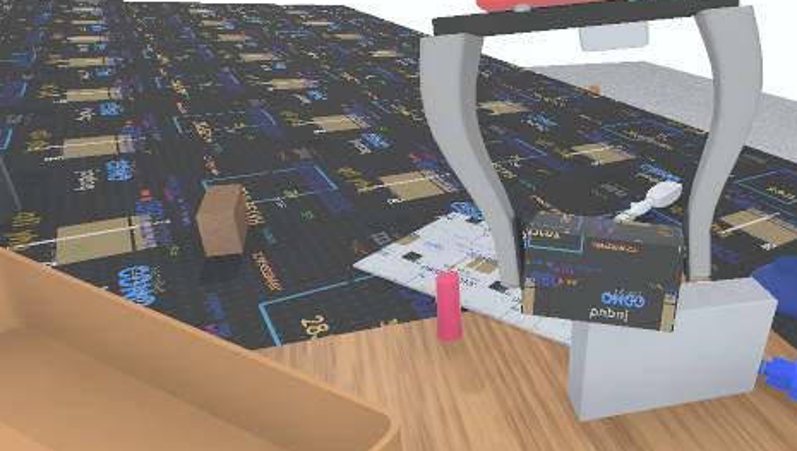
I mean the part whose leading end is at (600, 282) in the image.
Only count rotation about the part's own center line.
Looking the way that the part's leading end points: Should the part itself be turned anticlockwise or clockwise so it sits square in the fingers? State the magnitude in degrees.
10° clockwise

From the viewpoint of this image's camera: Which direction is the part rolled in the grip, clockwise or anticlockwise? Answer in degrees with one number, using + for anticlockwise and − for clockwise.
-10
